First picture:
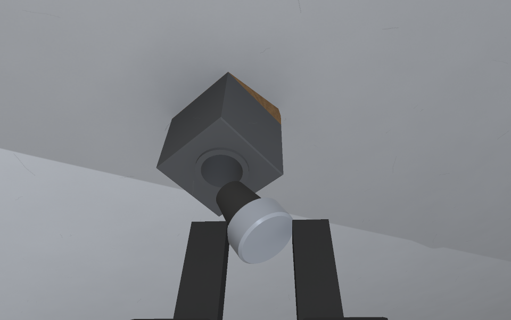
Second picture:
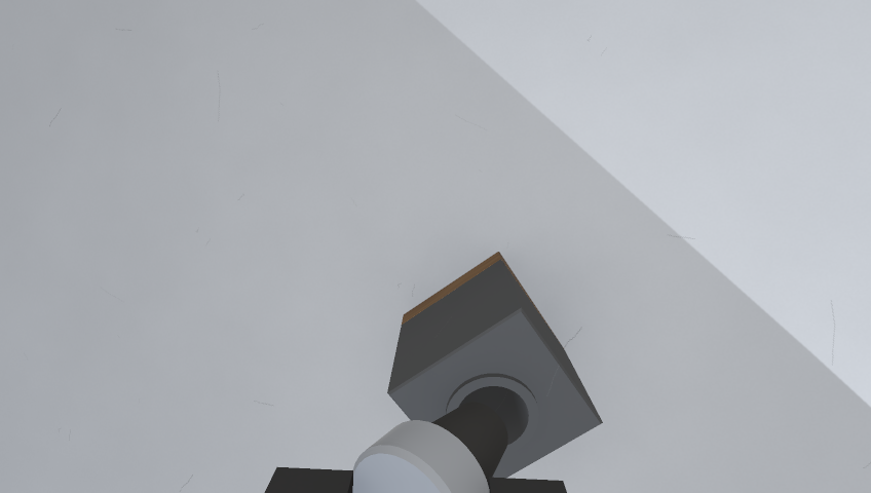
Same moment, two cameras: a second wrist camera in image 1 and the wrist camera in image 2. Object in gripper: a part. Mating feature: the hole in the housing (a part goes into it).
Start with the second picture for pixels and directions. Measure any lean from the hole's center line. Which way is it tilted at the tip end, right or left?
right
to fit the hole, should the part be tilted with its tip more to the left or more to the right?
left
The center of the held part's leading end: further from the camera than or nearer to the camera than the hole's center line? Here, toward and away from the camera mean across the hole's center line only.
nearer
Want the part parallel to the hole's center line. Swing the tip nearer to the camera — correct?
yes
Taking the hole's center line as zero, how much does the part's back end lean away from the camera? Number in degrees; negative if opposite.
-9
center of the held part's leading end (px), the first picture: (230, 194)
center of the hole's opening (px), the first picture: (221, 171)
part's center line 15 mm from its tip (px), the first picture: (248, 216)
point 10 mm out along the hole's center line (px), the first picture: (219, 186)
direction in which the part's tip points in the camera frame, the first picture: [-0.51, -0.52, 0.68]
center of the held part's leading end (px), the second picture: (480, 430)
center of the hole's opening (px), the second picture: (492, 418)
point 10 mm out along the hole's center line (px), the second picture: (496, 445)
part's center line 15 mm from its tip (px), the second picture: (445, 468)
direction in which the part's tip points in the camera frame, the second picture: [0.52, -0.18, 0.84]
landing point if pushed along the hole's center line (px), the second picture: (477, 403)
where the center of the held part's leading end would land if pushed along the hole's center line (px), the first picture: (232, 178)
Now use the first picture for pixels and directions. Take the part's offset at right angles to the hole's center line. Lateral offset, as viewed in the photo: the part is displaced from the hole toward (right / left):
Right
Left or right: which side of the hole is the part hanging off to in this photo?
right
